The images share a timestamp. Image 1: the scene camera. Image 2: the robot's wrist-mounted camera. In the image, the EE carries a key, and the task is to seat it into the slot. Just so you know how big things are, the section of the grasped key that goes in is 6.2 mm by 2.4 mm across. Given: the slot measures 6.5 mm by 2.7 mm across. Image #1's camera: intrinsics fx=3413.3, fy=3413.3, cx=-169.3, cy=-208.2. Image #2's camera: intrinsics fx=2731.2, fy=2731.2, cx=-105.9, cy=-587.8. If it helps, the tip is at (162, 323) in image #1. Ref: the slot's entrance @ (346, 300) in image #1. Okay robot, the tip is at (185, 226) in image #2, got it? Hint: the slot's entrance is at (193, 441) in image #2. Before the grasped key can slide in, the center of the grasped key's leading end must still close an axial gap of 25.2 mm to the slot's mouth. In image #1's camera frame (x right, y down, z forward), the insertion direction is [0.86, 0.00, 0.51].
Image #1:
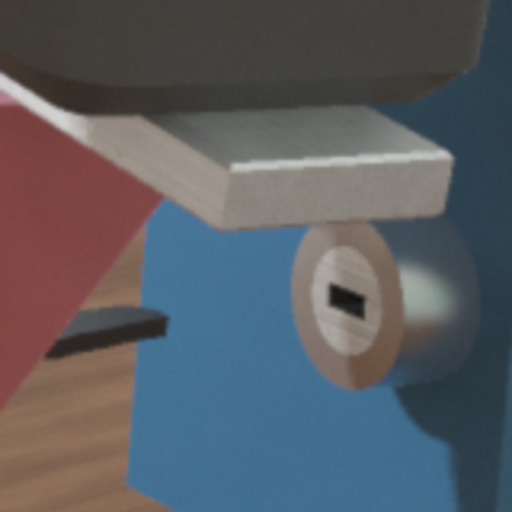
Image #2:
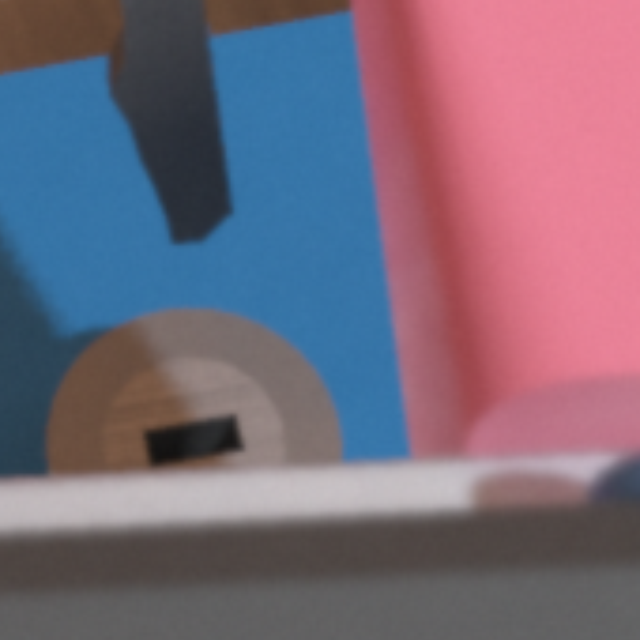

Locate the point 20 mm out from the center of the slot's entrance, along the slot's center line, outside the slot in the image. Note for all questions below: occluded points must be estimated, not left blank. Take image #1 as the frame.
(203, 315)
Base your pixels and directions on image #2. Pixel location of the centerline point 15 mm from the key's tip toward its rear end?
(162, 87)
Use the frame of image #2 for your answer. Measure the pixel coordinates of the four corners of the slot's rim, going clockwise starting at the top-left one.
(141, 431), (236, 413), (245, 451), (150, 468)
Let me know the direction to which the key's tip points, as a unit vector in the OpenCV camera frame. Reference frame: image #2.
[0.16, 0.73, 0.66]
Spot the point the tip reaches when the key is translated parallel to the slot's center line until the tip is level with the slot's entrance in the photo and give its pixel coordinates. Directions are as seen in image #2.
(198, 431)
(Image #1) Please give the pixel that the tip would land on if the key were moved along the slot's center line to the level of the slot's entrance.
(343, 305)
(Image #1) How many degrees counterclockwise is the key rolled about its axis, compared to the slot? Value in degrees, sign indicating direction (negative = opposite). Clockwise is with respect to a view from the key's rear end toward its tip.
-8
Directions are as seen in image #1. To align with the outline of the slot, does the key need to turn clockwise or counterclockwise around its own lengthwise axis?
counterclockwise
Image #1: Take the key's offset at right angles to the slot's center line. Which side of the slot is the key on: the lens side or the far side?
the far side
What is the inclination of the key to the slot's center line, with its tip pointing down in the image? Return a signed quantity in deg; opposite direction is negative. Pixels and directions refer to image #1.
-1
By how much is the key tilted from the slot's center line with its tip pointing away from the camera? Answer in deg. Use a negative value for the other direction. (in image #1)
3
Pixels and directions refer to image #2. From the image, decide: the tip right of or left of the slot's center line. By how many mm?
0 mm
